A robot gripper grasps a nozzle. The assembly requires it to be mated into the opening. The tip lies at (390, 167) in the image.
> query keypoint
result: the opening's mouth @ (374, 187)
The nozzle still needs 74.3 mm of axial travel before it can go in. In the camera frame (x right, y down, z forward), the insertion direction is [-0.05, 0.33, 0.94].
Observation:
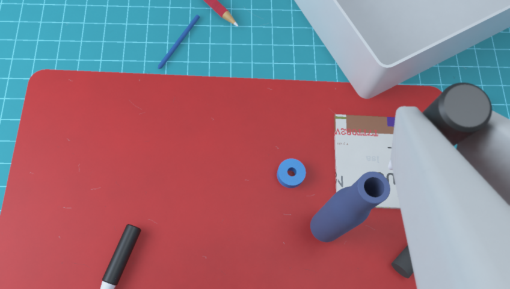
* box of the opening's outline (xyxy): [363, 177, 384, 197]
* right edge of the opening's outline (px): (384, 187)
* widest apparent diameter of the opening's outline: 21 px
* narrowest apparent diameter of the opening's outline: 19 px
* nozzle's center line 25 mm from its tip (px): (408, 152)
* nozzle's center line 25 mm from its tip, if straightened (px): (414, 146)
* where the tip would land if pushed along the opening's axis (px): (346, 205)
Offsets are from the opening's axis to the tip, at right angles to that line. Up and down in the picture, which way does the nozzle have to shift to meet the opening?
Up
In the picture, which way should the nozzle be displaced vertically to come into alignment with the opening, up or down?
Up
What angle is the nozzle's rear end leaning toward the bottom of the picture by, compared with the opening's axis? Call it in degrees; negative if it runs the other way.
5
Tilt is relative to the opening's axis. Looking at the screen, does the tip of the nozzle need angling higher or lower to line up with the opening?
Lower
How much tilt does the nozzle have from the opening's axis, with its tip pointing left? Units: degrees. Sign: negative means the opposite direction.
-6
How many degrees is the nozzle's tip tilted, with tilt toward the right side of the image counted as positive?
6°
